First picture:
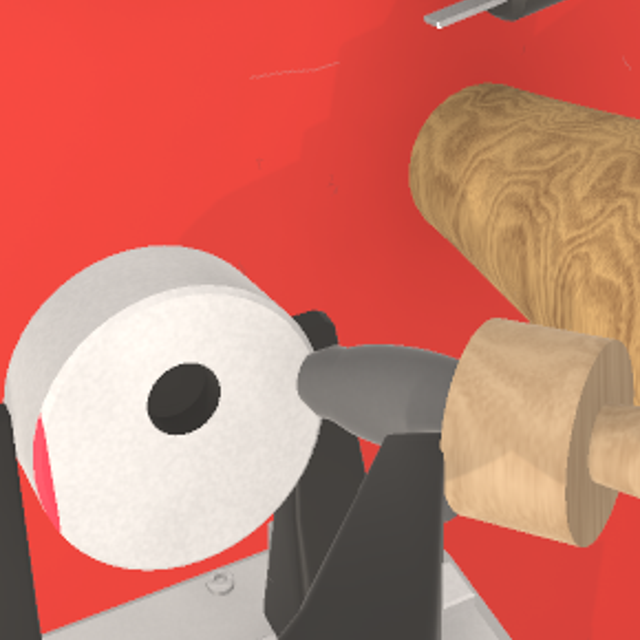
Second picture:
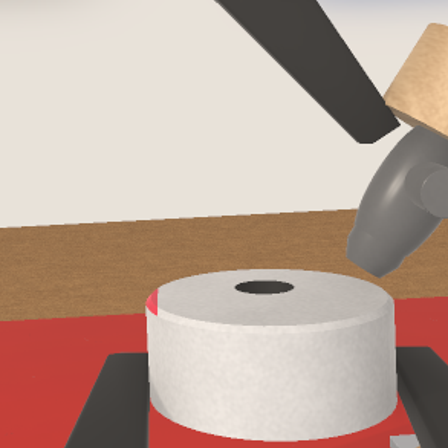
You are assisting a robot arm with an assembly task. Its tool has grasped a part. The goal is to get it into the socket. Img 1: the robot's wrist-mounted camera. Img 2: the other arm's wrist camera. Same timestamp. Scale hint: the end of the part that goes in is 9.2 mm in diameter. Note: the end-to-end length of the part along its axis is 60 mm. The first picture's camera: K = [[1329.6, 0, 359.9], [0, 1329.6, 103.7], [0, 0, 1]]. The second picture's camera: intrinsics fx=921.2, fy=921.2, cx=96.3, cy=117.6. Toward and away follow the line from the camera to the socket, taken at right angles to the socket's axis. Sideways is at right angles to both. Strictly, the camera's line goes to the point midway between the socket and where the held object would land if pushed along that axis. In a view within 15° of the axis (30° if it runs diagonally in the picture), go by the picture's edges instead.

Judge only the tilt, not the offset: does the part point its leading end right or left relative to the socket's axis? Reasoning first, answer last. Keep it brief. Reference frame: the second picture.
Leading end at [363, 267]
20 mm back along its center line: [430, 162]
If it were straight, that would be at [358, 144]
The difference has a component of 71.6 px right
At about 6.52 px/mm, that's 71.6 / 6.52 = 11.0 mm
Its back end leans asin(11.0 / 20) = 33° that way, so its leading end points left
Final answer: left
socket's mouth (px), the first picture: [184, 399]
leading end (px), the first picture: [309, 376]
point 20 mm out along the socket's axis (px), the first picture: [246, 474]
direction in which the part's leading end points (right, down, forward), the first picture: [-0.87, -0.09, 0.48]
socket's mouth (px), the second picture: [264, 287]
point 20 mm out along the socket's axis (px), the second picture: [259, 165]
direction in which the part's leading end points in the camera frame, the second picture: [-0.51, 0.85, 0.10]
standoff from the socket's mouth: 3.0 mm
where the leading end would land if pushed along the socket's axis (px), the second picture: [363, 285]
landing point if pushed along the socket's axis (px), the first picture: [300, 367]
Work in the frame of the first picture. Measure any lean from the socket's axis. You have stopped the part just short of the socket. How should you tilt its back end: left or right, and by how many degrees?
Left, 28°
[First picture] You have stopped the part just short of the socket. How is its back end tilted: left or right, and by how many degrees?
Right, 28°
